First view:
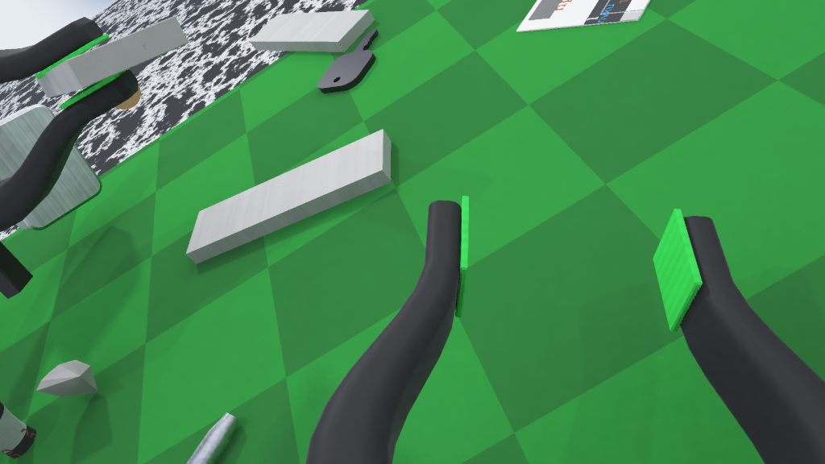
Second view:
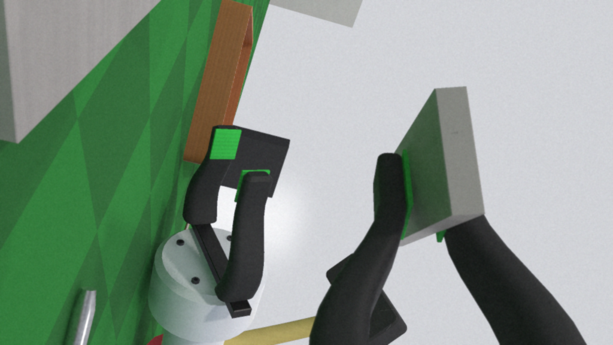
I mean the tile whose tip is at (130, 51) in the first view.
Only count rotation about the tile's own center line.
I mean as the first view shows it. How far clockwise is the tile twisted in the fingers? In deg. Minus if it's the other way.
8
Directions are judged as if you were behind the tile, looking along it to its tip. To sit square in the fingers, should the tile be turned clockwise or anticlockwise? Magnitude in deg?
8 degrees clockwise
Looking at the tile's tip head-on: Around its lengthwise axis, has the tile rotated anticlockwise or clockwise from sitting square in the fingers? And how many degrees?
8 degrees clockwise
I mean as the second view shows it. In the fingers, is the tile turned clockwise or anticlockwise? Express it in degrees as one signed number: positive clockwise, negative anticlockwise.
-8
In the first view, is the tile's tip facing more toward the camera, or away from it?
toward
